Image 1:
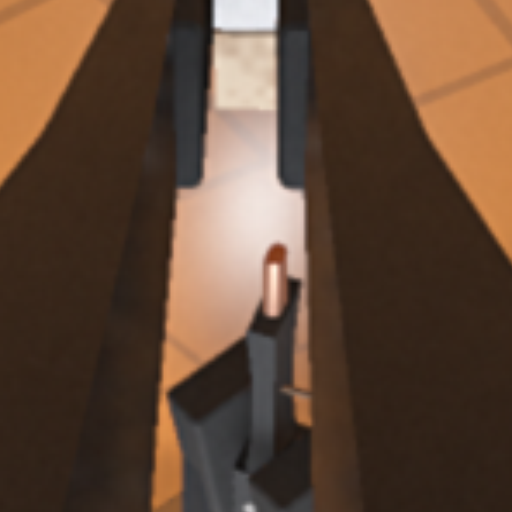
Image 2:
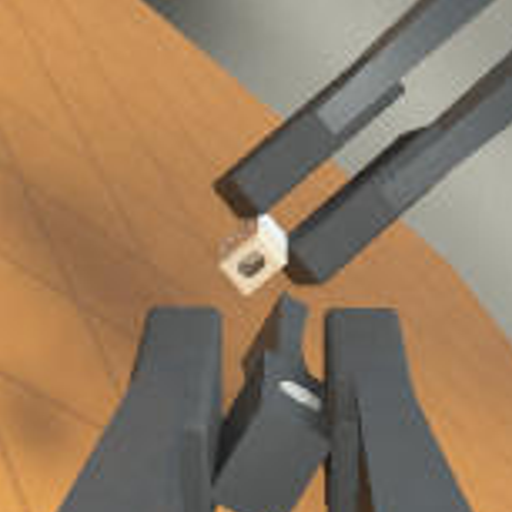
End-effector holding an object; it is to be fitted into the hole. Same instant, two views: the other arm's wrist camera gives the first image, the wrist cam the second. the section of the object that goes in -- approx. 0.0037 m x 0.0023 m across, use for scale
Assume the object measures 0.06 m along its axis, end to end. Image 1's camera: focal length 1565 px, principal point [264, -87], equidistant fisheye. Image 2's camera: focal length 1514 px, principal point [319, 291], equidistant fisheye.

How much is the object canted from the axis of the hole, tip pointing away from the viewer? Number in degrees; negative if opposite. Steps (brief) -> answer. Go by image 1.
Tip at [275, 254]
30 mm back along its center line: [273, 397]
If it were straight, that would be at [273, 397]
The difference has a component of 0.0 px away from the viewer
At about 6.14 px/mm, that's 0.0 / 6.14 = 0.0 mm
Its rear end leans asin(0.0 / 30) = 0° that way
So: 0
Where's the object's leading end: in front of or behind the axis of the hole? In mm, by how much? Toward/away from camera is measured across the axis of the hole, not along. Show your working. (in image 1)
Tip at [275, 254], hole at [246, 86]
Gap along the axis ≈ 25.7 mm
Pushed straight in, it lands at [278, 98]
Its miss has a component of 11.8 px toward the viewer
Scale that way ≈ 6.52 px/mm
Offset = 11.8 / 6.52 = 1.8 mm
So: in front, 1.8 mm
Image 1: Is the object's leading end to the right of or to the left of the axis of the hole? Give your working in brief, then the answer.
Tip at [275, 254], hole at [246, 86]
Gap along the axis ≈ 25.7 mm
Pushed straight in, it lands at [278, 98]
Its miss has a component of 32.6 px to the right
Scale that way ≈ 9.43 px/mm
Offset = 32.6 / 9.43 = 3.5 mm
So: right
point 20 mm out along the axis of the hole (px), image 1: [246, 210]
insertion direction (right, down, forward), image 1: [0.01, -0.79, -0.61]
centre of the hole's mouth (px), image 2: [251, 265]
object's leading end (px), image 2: [275, 316]
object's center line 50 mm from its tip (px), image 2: [270, 437]
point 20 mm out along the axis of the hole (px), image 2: [247, 294]
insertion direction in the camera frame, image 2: [-0.02, -0.21, 0.98]
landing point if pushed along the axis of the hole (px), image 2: [277, 275]
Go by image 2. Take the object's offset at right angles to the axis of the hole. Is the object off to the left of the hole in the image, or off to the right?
It's off to the right.
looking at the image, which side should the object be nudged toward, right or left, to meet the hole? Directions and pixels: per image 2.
left
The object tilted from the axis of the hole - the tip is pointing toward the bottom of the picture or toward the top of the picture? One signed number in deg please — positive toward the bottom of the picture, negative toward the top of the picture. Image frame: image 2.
0
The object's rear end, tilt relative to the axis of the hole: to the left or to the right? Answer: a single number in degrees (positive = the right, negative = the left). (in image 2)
0
